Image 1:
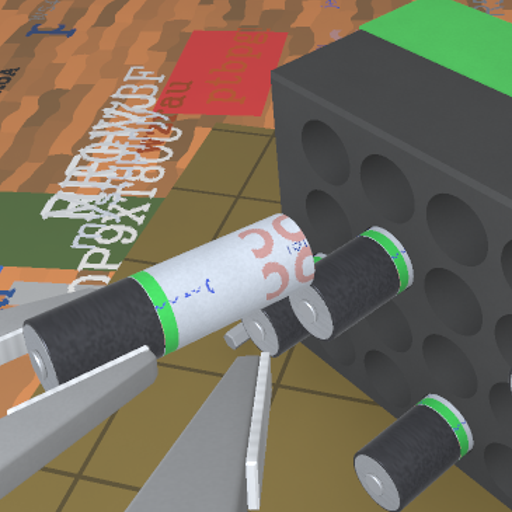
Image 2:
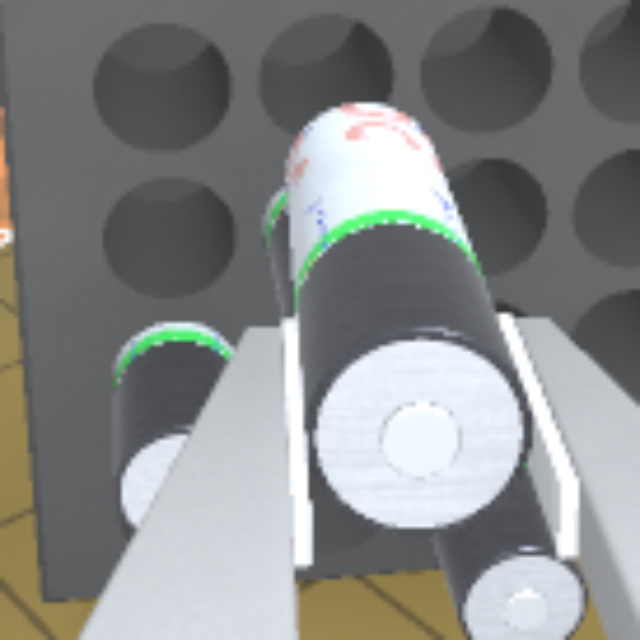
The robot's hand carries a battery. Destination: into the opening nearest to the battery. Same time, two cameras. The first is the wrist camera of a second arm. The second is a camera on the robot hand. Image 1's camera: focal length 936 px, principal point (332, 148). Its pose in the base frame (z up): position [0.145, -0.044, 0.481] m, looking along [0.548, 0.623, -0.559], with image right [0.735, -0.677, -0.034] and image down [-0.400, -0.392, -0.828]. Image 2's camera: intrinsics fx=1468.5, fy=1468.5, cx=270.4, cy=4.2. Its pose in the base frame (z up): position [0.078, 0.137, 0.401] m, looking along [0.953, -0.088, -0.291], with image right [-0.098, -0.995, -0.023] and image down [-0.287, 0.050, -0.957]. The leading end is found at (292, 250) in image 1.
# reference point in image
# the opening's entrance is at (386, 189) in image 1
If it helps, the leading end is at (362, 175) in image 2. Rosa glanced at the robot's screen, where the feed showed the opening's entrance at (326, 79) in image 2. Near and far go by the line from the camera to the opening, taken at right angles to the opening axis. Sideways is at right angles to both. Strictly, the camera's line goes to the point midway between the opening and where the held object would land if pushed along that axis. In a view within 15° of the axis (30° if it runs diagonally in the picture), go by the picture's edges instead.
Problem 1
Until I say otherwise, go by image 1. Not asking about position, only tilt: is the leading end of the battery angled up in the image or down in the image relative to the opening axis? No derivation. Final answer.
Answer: Down

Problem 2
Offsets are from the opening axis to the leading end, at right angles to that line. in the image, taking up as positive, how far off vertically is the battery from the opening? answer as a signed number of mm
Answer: -0.9 mm

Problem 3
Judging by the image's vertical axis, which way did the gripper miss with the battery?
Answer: Down

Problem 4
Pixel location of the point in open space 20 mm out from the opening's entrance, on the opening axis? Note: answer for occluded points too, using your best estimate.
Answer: (335, 220)

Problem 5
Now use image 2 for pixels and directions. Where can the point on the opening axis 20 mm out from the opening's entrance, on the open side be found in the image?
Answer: (344, 125)

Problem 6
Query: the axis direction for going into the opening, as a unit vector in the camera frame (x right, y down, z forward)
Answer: [-0.10, -0.29, 0.95]

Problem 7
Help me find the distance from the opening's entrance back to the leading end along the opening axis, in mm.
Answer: 35.9 mm

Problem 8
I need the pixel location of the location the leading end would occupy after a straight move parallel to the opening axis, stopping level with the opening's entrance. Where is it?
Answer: (326, 86)

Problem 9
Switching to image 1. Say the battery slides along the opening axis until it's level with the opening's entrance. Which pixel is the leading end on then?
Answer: (386, 192)
